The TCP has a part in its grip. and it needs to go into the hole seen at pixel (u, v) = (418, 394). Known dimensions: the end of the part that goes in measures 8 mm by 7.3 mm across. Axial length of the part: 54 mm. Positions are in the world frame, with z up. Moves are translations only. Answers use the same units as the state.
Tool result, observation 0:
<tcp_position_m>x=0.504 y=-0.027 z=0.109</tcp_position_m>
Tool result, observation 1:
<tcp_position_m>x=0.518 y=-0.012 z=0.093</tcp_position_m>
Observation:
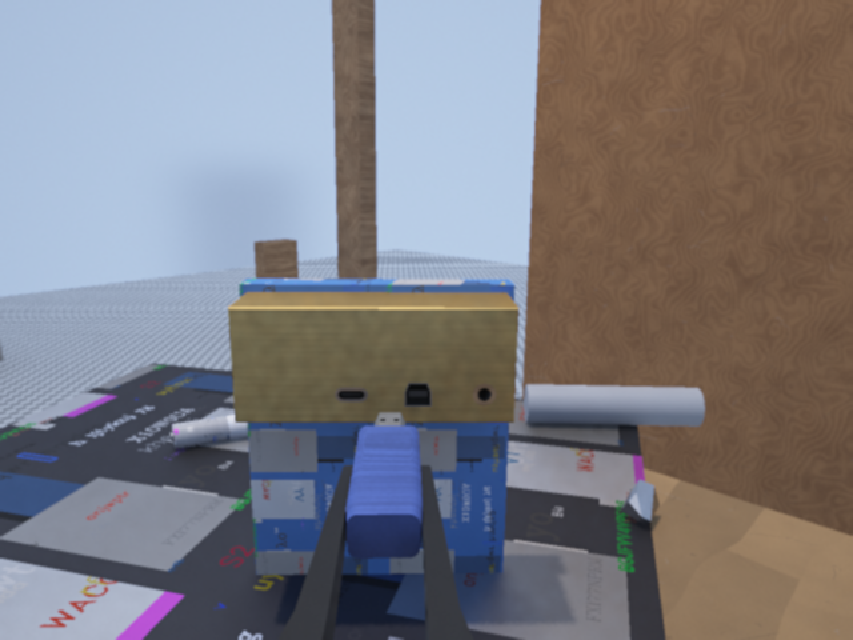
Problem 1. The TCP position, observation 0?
x=0.504 y=-0.027 z=0.109
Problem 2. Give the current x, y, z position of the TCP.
x=0.518 y=-0.012 z=0.093
